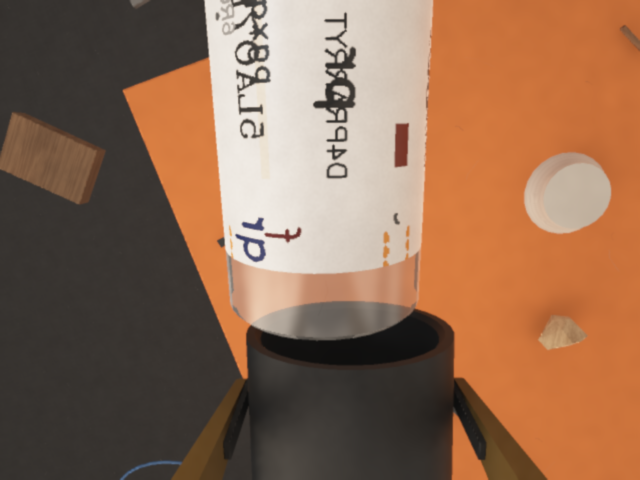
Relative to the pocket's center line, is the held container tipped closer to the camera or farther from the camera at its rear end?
closer

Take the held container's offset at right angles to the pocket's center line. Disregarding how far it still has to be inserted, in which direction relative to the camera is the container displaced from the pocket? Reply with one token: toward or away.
toward

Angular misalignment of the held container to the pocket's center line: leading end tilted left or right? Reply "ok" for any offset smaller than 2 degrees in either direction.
ok

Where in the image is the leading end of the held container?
(324, 297)

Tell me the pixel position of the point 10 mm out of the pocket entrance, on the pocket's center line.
(348, 300)

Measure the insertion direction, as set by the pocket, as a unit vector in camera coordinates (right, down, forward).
[0.02, 0.99, 0.12]

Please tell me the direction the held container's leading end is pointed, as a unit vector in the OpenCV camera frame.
[0.02, 0.96, 0.28]

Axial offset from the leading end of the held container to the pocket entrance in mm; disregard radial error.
14 mm

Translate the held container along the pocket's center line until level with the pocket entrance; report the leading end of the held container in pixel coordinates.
(324, 335)

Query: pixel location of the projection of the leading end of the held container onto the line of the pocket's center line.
(348, 290)
